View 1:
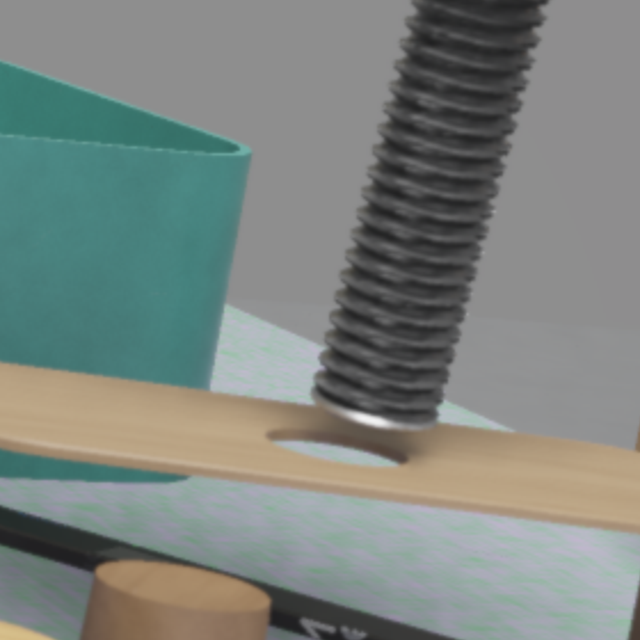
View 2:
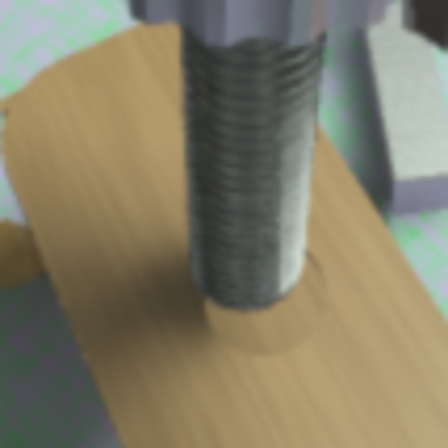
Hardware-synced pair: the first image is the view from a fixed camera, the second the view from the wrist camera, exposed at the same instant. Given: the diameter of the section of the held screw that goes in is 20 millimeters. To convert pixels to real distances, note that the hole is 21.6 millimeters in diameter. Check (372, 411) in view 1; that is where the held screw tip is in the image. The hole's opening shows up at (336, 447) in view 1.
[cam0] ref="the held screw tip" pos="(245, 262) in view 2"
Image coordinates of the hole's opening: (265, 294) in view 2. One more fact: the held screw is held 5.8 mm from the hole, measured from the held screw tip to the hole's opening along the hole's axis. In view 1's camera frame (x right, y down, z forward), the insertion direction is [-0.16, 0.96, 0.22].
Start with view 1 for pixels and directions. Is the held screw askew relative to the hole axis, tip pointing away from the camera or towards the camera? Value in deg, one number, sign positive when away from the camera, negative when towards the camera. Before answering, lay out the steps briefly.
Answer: If it were straight, the held screw would be seen about 80° from end-on
It's seen about 74° from end-on
Its top leans 80 - 74 = 6° towards the camera, so its tip points away from the camera
Answer: +6
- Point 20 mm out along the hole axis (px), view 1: (361, 315)
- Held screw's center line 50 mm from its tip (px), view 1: (457, 86)
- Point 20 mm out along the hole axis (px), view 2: (258, 246)
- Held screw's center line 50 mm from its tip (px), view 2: (251, 87)
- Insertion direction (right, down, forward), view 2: [0.04, 0.62, 0.78]
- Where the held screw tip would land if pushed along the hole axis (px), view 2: (247, 275)
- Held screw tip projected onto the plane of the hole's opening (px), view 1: (365, 449)
